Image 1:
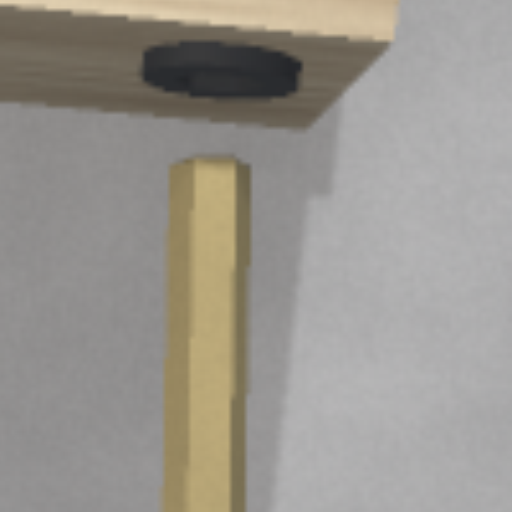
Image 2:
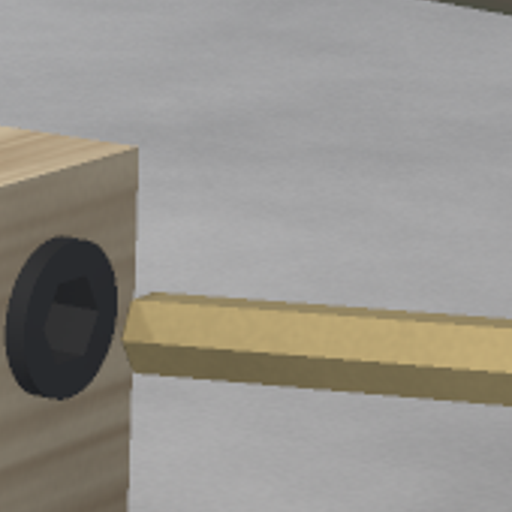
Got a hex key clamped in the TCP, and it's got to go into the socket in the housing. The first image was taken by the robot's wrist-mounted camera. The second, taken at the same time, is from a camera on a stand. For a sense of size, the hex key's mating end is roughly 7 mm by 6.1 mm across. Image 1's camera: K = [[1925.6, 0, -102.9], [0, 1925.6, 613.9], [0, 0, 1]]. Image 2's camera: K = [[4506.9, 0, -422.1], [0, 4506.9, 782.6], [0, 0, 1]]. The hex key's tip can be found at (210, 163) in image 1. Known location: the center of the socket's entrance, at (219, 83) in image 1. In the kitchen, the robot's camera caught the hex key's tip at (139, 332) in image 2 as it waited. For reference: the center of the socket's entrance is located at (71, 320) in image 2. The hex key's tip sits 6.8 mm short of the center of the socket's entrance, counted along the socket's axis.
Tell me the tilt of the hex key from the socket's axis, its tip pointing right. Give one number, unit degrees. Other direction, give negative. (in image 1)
-5
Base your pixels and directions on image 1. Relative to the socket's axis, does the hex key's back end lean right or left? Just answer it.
Right
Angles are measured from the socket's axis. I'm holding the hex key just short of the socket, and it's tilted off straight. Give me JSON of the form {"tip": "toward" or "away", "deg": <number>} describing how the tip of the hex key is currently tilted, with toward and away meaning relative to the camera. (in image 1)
{"tip": "away", "deg": 3}
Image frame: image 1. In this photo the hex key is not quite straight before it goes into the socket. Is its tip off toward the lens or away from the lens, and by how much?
Away from the lens, 3°
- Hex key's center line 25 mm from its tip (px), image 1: (204, 457)
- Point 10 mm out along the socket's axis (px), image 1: (205, 201)
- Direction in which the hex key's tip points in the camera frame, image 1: [0.02, -1.00, -0.01]
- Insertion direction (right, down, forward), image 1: [0.10, -0.99, -0.08]
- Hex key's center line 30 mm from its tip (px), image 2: (478, 359)
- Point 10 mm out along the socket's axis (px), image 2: (172, 338)
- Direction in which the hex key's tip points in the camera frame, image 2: [-0.80, -0.13, 0.58]
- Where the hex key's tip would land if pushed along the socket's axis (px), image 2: (71, 319)
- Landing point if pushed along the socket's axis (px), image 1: (219, 83)
